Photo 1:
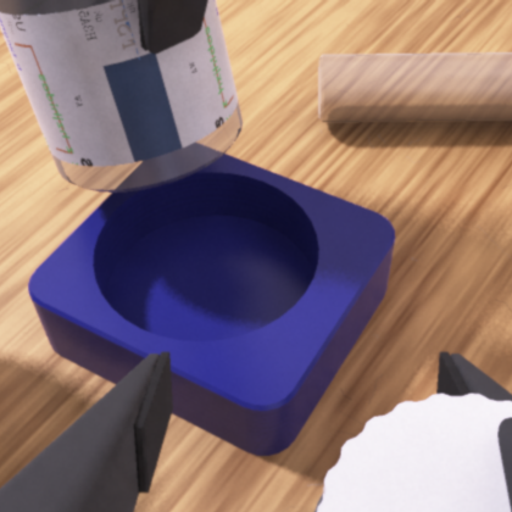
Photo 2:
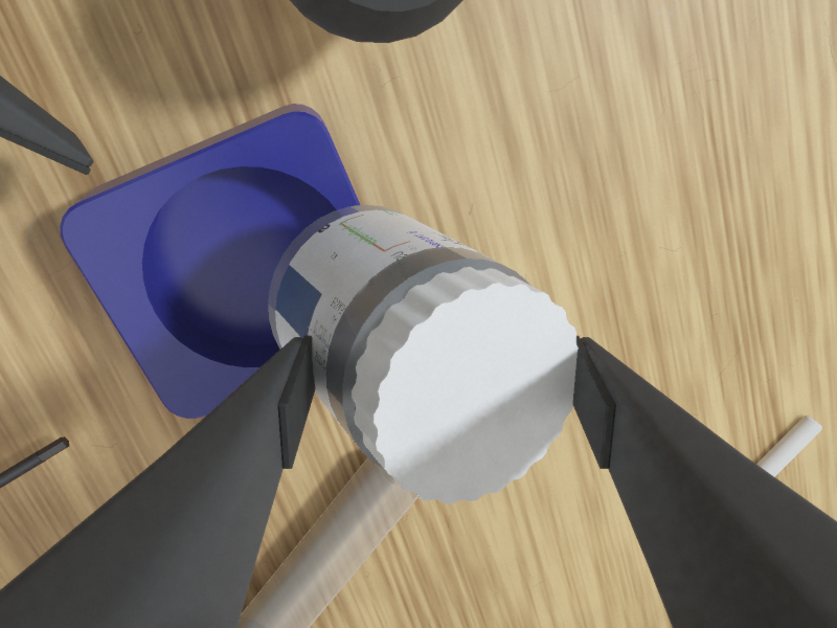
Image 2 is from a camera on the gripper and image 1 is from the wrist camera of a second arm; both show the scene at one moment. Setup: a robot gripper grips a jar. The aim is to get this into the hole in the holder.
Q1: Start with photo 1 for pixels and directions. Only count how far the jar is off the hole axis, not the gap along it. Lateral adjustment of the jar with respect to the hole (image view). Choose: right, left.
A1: Right
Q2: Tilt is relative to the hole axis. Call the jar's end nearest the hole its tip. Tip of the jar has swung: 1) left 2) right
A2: 2
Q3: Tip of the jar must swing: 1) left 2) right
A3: 1
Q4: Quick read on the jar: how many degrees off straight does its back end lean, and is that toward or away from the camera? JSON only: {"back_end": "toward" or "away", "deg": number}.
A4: {"back_end": "away", "deg": 16}
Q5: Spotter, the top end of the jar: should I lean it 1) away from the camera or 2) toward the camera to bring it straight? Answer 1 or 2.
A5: 2
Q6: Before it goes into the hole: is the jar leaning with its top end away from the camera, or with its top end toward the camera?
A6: away
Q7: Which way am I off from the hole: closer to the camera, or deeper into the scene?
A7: Deeper into the scene.
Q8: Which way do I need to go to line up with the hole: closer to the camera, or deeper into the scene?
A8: Closer to the camera.
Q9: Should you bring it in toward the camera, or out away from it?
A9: In toward the camera
